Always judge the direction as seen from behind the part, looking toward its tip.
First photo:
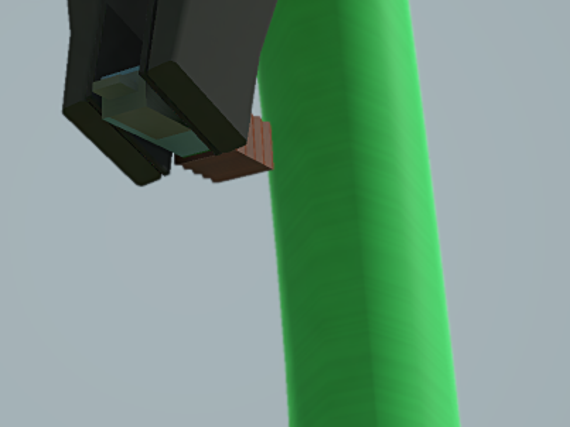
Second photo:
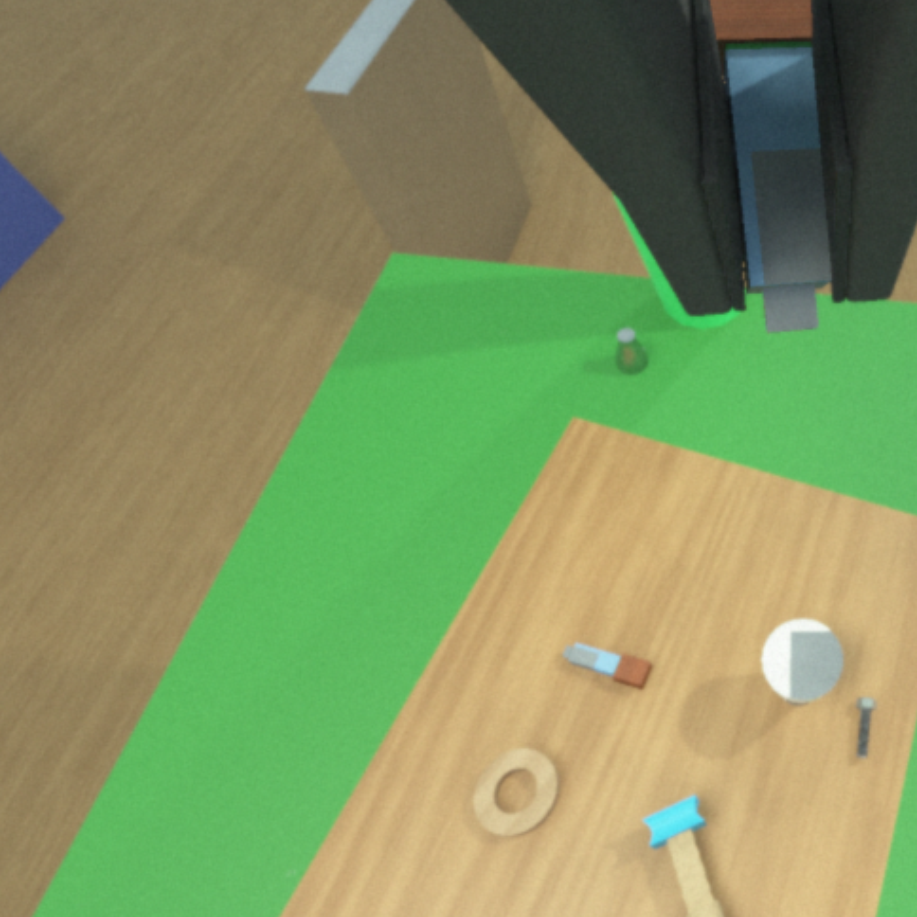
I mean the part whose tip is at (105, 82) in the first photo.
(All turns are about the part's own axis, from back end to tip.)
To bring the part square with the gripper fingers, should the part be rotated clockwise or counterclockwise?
clockwise
